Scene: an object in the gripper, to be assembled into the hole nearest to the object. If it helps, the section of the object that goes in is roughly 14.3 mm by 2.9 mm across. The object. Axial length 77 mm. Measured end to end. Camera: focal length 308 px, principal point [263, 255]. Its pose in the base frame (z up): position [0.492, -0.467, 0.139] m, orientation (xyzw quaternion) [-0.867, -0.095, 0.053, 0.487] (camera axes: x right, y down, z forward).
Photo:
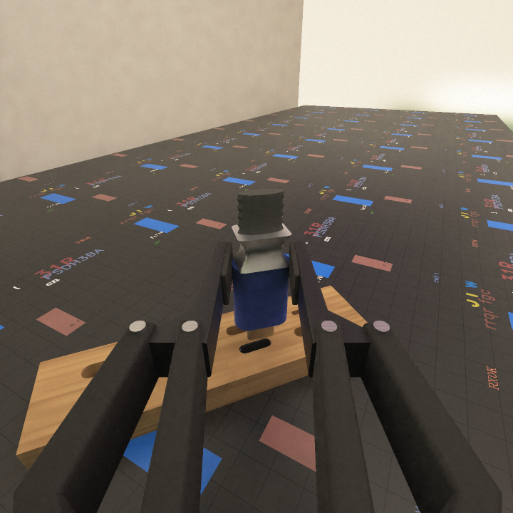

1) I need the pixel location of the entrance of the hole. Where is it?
[255, 345]

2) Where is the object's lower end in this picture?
[260, 336]

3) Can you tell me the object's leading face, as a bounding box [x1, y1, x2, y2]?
[247, 331, 273, 340]

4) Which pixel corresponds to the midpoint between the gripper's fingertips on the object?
[260, 256]

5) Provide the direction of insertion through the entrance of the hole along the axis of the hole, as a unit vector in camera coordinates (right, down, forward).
[0.00, 0.85, 0.52]

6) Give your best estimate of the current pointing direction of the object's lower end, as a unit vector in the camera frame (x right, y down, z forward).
[-0.01, 0.87, 0.49]

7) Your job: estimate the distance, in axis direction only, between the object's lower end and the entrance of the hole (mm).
4.5

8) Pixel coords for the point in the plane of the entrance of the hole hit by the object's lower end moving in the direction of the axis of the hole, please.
[260, 342]

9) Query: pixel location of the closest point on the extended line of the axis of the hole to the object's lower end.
[255, 339]

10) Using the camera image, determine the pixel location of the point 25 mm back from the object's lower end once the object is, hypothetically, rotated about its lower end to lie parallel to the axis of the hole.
[260, 298]

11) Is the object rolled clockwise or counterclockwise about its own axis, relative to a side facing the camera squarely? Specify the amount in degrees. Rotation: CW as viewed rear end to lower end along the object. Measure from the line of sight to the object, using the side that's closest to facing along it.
16° counterclockwise

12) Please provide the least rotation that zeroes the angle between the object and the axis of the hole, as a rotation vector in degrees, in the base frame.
[2, 0, 0]

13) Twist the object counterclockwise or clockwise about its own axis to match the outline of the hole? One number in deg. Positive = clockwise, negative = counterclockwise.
-6

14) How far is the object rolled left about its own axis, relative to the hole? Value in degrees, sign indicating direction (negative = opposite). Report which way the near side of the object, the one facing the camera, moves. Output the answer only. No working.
+6

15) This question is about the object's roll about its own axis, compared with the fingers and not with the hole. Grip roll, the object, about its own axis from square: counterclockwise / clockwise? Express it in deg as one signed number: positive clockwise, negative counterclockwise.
-16

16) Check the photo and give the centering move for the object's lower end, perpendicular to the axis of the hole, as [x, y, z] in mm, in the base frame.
[-2.2, -3.0, 0.0]

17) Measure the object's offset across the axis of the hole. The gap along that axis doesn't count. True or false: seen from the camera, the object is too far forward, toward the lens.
False

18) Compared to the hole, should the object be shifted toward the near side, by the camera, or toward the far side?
Toward the near side, 2.4 mm.

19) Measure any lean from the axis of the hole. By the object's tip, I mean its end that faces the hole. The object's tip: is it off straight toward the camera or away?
Toward, by 2°.

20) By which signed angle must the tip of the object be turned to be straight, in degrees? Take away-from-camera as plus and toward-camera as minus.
+2°

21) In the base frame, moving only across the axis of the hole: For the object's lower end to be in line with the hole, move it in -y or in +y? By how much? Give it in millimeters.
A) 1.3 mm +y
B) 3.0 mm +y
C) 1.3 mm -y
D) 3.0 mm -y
D

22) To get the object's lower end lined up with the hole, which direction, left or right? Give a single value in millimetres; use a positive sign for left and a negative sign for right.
+2.8

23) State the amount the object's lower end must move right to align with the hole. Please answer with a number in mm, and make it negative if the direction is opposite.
-2.8
